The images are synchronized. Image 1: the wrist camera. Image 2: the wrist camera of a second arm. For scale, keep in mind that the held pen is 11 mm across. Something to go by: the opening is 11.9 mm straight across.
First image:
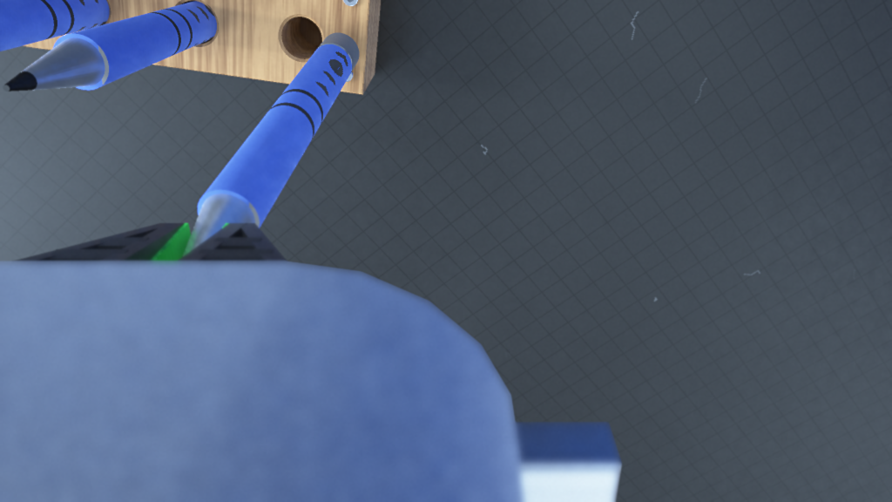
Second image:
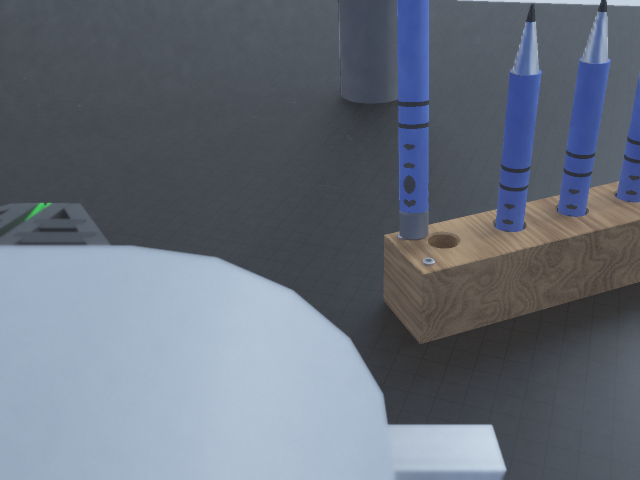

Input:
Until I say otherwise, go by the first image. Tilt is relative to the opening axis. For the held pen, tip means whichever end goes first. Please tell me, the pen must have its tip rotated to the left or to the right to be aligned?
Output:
To the left.

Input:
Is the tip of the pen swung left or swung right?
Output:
It's swung right.

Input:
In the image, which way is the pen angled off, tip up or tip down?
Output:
Tip up

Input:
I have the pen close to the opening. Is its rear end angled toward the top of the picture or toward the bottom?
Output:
Bottom

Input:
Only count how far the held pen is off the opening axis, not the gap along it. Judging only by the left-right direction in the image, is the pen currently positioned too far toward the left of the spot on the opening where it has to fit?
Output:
No

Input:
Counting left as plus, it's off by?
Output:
-12 mm

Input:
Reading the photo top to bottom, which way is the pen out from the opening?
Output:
Toward the bottom

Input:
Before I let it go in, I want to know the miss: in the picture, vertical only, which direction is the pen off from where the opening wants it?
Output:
Down
